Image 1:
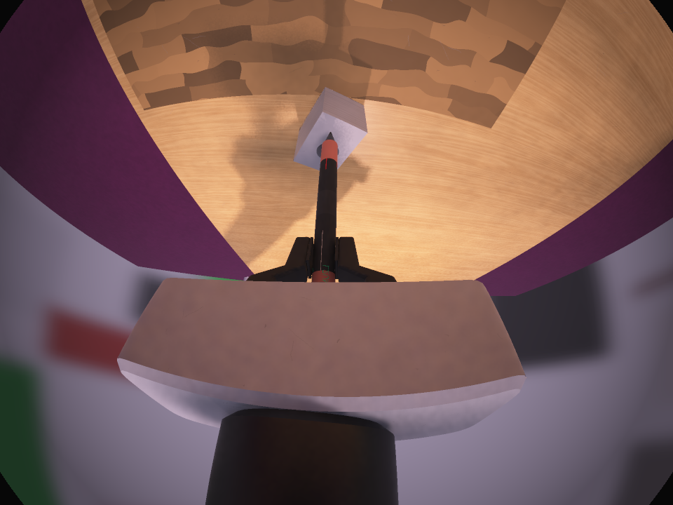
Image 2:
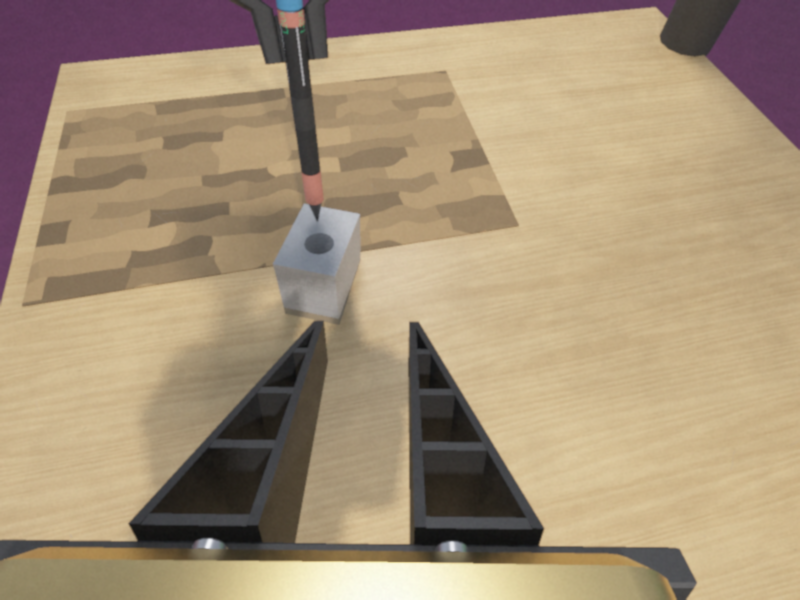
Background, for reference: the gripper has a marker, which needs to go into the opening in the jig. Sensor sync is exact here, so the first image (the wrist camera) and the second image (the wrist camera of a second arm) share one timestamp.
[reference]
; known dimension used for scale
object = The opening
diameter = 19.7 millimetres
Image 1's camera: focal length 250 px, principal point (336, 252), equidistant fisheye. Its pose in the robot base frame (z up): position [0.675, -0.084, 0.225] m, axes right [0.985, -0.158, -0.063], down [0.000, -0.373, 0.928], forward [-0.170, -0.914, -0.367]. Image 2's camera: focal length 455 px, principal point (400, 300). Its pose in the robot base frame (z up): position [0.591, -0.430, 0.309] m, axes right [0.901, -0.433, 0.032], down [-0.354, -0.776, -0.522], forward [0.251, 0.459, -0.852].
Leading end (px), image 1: (330, 132)
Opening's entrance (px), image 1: (327, 151)
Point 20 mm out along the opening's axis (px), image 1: (326, 167)
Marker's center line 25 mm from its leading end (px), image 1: (329, 150)
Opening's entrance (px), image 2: (319, 243)
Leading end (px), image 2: (317, 221)
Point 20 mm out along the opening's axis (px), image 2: (316, 221)
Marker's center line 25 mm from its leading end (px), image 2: (313, 191)
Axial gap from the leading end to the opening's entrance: 0.2 mm
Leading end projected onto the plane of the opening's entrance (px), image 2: (317, 221)
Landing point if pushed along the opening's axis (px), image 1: (330, 132)
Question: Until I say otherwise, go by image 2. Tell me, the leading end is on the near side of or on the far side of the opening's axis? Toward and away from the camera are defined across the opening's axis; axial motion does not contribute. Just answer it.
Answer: Far side
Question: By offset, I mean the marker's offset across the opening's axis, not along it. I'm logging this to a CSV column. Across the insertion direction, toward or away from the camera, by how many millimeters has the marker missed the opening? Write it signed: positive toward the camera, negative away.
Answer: -21.4
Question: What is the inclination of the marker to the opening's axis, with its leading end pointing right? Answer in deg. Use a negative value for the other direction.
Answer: 0
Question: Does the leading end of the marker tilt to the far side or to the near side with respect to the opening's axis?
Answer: Near side
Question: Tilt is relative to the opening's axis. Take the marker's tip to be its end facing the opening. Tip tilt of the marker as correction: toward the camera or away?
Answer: As correction, the tip should be tilted 2° away from the camera.
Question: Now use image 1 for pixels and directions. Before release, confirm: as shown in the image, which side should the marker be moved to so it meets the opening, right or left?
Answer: Left
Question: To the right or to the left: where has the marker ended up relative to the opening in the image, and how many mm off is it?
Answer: To the right, 1.5 mm
